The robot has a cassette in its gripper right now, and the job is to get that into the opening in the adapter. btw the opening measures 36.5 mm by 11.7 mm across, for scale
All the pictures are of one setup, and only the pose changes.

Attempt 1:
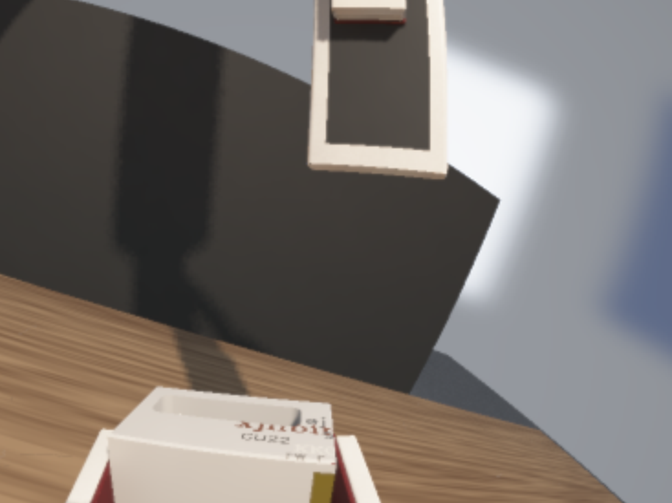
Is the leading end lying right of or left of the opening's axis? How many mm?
Right, 32.4 mm
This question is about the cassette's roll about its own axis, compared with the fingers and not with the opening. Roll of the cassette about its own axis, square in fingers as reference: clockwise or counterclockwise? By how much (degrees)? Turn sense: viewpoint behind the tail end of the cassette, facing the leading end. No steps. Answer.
0°
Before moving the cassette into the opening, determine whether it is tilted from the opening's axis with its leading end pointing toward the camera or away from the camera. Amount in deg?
Toward, 1°
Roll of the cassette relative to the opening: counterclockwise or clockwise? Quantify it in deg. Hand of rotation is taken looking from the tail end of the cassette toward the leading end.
Clockwise, 10°
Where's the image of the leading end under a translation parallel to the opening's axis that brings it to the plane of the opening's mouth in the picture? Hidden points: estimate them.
(355, 408)

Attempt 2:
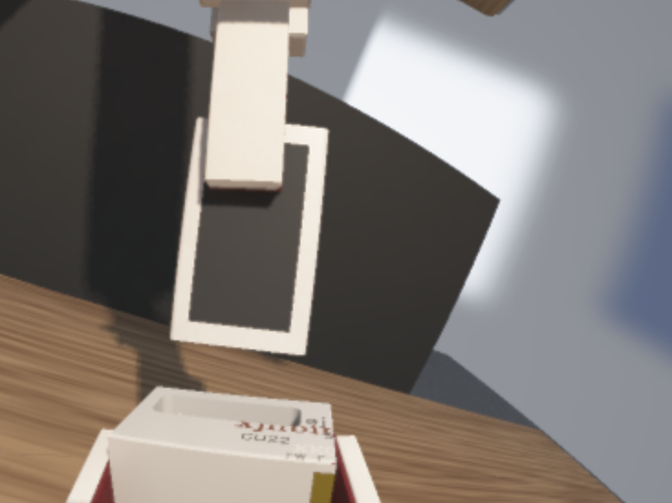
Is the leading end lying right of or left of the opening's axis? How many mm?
Right, 2.0 mm
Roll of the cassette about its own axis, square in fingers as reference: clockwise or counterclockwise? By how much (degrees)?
0°
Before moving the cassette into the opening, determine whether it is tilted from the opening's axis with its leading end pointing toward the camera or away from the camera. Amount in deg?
Toward, 7°
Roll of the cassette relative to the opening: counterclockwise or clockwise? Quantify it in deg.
Counterclockwise, 4°
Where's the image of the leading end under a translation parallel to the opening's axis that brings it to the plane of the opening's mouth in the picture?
(235, 400)

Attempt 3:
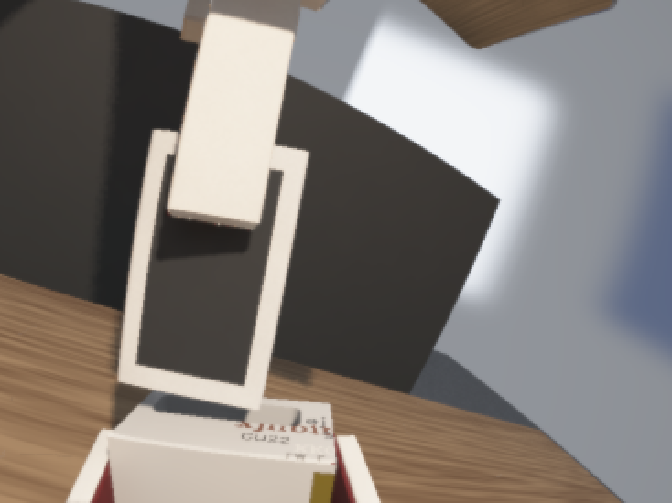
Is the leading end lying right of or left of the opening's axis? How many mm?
Left, 9.1 mm
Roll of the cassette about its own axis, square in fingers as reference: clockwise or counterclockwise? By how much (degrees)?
Clockwise, 16°
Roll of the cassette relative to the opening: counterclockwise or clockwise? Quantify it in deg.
Counterclockwise, 4°
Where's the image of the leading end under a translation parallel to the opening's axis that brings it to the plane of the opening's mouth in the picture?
(189, 415)

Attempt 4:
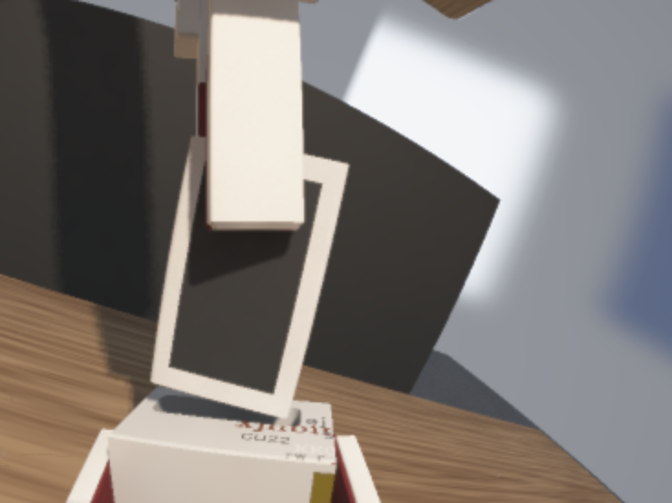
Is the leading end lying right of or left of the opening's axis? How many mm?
Left, 1.7 mm
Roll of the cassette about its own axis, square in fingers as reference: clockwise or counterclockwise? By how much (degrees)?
Clockwise, 21°
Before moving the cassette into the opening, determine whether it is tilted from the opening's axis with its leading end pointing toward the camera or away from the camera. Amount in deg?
Away, 4°
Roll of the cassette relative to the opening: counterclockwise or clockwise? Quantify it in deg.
Clockwise, 2°
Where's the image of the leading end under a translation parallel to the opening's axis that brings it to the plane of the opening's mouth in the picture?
(220, 413)
